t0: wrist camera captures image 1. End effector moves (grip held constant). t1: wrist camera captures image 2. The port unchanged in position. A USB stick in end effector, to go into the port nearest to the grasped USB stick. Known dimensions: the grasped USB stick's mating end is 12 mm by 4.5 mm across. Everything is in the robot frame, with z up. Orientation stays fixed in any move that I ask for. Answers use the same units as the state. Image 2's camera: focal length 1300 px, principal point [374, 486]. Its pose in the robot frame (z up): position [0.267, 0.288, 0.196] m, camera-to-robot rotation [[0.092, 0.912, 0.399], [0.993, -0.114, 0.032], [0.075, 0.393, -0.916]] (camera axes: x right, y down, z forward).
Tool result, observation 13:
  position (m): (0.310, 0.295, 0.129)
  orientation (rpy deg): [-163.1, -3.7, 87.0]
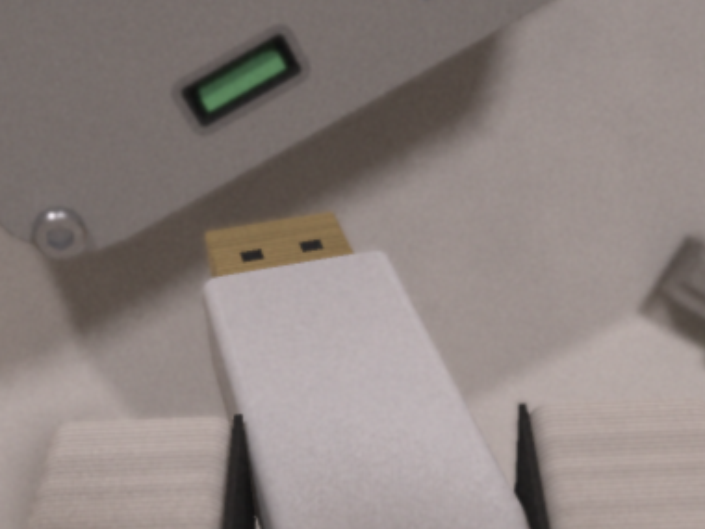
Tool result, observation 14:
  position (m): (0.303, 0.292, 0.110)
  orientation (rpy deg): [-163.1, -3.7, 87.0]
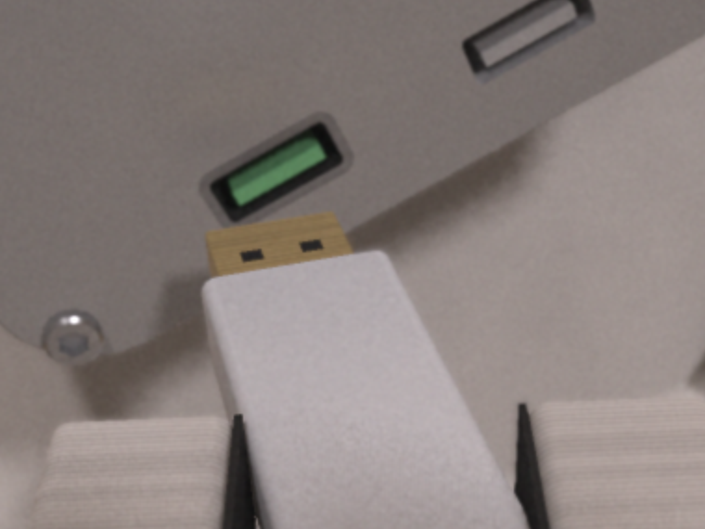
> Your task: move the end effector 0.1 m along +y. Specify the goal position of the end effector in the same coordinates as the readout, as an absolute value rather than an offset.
(0.303, 0.392, 0.110)

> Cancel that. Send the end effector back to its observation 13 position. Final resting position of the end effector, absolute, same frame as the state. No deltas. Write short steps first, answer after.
Now at (0.303, 0.292, 0.110)
Move by (0.007, 0.003, 0.019)
x: 0.303 + 0.007 = 0.310
y: 0.292 + 0.003 = 0.295
z: 0.110 + 0.019 = 0.129
Answer: (0.310, 0.295, 0.129)
